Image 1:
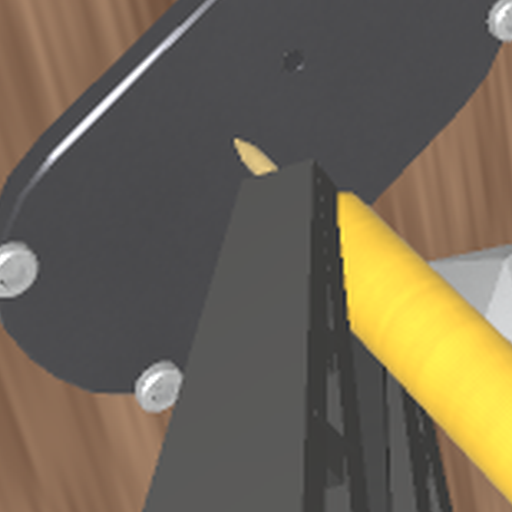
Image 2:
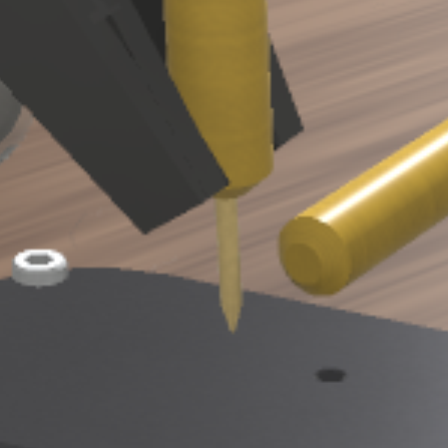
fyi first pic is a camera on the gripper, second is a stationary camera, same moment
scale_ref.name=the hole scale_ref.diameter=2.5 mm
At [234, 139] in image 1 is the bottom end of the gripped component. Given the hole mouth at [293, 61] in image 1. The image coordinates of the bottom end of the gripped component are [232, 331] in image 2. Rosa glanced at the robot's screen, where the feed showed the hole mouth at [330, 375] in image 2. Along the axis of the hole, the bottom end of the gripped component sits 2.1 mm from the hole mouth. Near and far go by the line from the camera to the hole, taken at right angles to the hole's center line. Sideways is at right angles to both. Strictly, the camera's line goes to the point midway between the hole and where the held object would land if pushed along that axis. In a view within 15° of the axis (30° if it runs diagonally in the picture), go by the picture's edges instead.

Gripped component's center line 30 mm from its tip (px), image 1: [425, 333]

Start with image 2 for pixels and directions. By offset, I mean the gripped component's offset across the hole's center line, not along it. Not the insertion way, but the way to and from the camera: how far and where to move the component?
4 mm closer to the camera

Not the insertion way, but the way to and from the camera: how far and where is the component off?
4 mm too far from the camera
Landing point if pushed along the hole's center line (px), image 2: [233, 353]
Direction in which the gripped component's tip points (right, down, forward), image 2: [-0.04, 0.78, 0.62]
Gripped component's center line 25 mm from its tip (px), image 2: [218, 65]

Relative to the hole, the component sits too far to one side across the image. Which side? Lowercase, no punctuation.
left

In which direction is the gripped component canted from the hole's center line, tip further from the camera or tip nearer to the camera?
Further

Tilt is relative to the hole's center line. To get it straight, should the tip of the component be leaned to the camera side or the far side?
Lean it 4° to the camera side.
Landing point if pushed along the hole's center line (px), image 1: [224, 128]
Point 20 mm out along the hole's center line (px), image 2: [330, 159]
